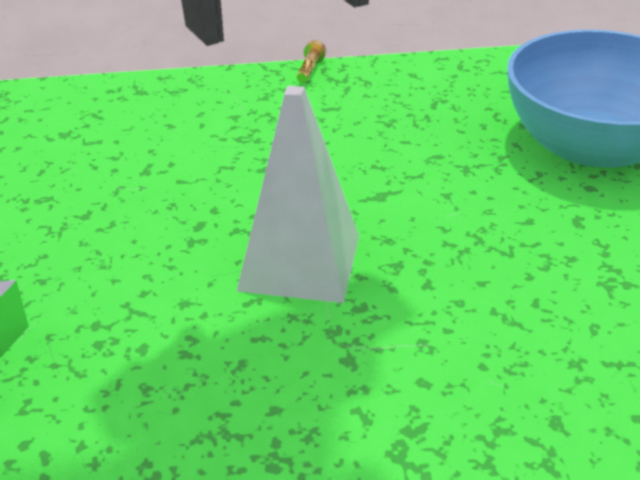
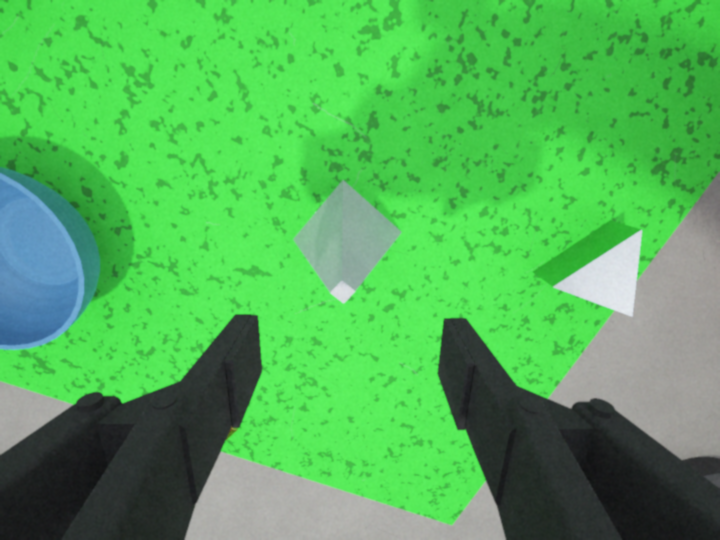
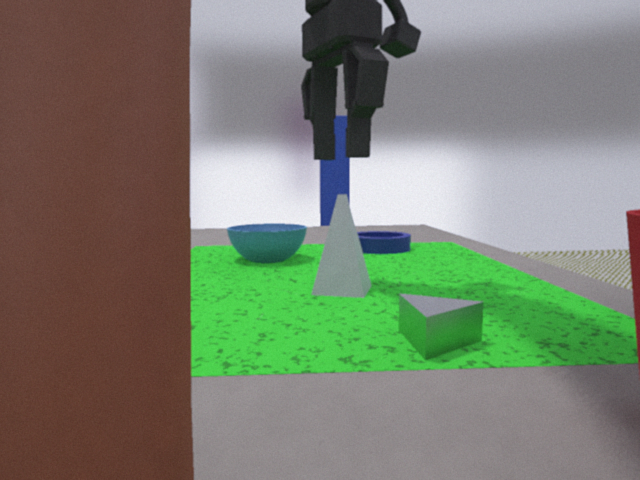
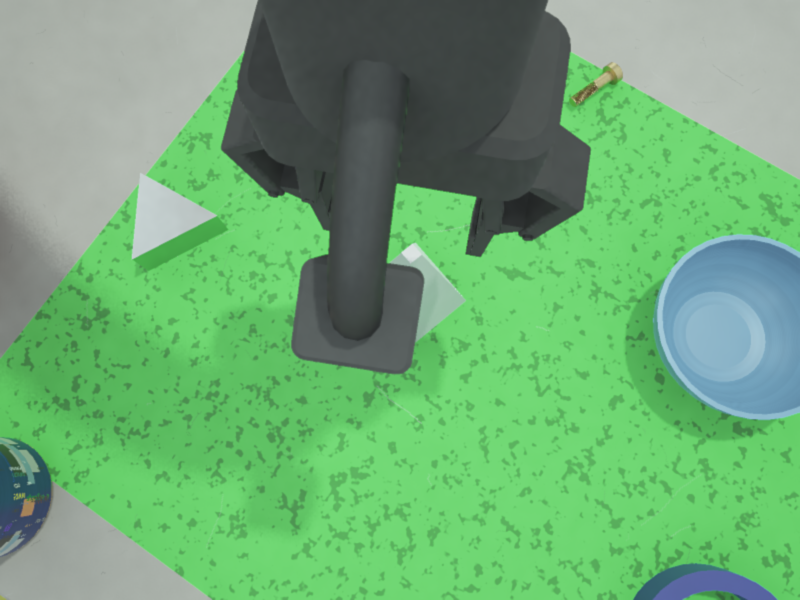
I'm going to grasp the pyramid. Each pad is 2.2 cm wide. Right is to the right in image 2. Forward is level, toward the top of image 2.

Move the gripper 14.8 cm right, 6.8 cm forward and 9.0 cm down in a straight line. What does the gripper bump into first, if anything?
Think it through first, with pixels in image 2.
Path of the gripper's tip: (350, 344) to (636, 137)
Height above the table: 13.4 cm to 4.4 cm
Nothing is in the way.
Answer: Nothing
